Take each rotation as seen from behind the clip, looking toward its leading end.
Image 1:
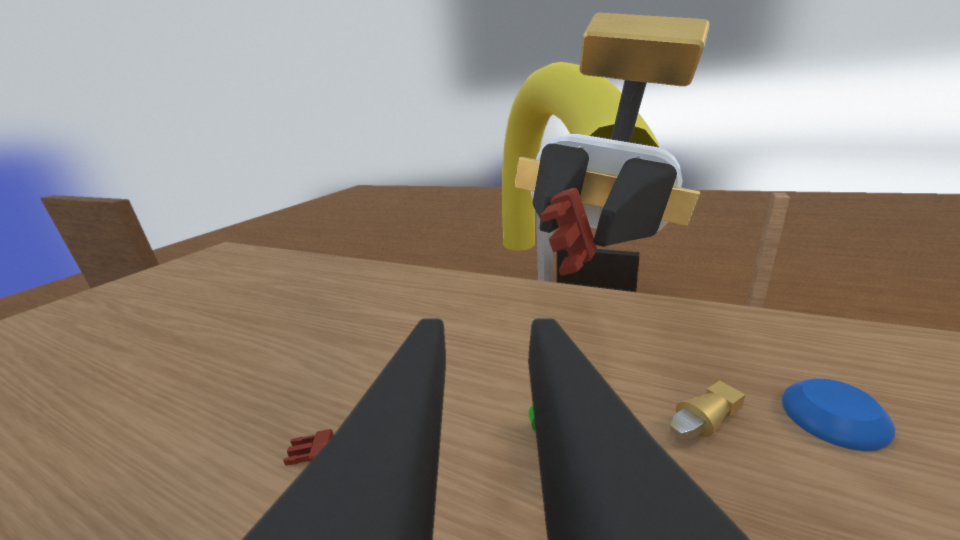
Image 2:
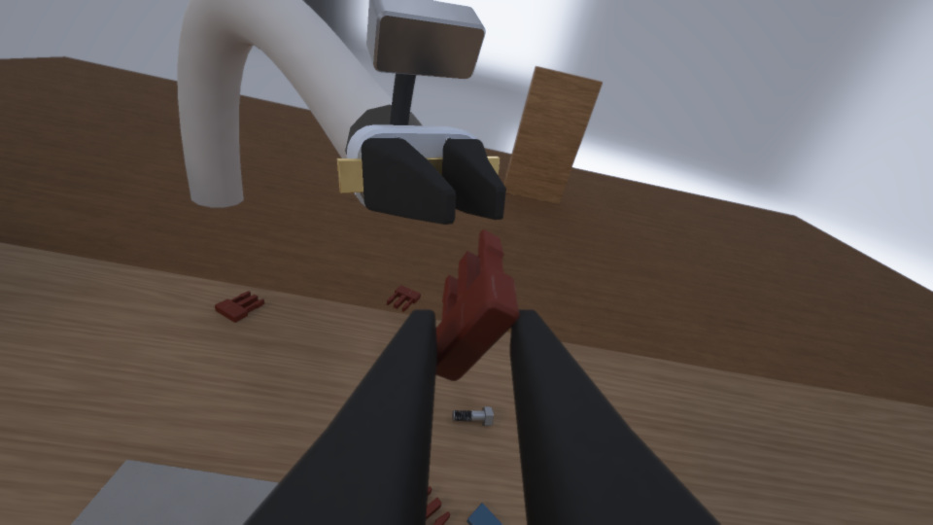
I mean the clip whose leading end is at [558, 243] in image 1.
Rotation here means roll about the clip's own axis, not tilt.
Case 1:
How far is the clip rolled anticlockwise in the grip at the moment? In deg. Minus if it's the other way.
-31.5
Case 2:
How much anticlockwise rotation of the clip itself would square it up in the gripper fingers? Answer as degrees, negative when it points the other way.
31.5
